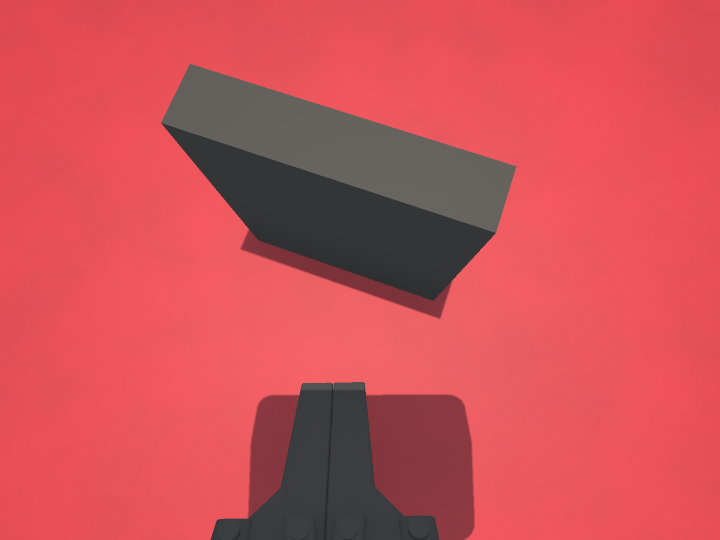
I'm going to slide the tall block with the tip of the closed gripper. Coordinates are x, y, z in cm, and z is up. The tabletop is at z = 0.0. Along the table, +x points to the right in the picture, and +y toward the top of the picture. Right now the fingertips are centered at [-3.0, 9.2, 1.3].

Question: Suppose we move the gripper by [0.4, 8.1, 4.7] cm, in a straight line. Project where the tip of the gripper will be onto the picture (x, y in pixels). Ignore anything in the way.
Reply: [340, 41]

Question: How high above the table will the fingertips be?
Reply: 6.0 cm

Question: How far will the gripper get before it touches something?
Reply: About 4.0 cm

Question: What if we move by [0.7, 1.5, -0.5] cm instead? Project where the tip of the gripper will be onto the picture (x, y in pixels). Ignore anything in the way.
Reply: [358, 344]

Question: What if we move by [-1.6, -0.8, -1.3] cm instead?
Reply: [286, 419]

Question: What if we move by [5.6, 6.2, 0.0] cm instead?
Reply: [510, 195]

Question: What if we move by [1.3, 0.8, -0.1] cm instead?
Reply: [376, 366]

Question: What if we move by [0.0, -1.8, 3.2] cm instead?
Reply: [322, 486]
